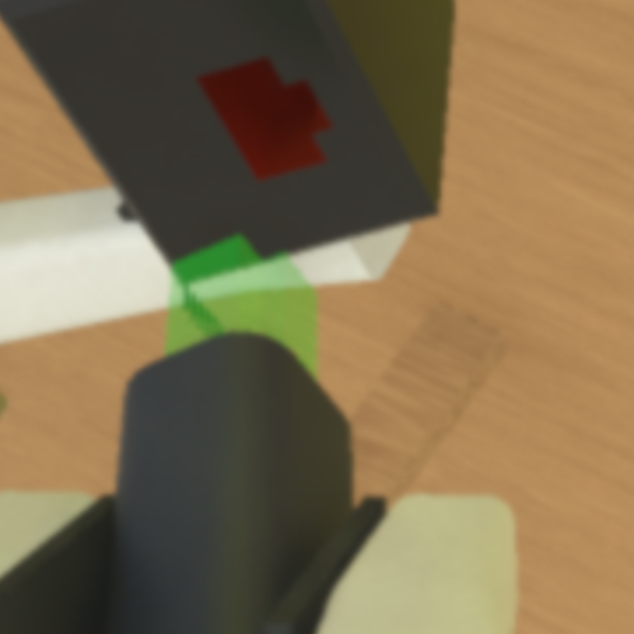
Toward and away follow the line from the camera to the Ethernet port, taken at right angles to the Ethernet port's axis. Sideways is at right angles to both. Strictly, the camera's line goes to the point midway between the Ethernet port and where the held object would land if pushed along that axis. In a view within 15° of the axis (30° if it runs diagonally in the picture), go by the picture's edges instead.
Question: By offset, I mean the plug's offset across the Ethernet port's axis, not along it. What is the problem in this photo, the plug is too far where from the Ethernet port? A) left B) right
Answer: B
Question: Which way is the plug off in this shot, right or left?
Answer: It's off to the right.
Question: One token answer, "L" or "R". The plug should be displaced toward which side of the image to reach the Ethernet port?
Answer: L
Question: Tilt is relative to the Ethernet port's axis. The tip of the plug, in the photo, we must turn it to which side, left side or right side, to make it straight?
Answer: right
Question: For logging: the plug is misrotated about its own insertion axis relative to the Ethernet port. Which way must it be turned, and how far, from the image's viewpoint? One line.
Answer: clockwise 5 degrees
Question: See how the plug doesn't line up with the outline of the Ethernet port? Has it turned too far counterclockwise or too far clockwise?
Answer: counterclockwise
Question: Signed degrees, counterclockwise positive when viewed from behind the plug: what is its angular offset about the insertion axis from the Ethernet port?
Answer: +5
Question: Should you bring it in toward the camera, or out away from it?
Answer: In toward the camera
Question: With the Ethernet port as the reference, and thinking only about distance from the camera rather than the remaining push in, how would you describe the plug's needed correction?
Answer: Closer to the camera
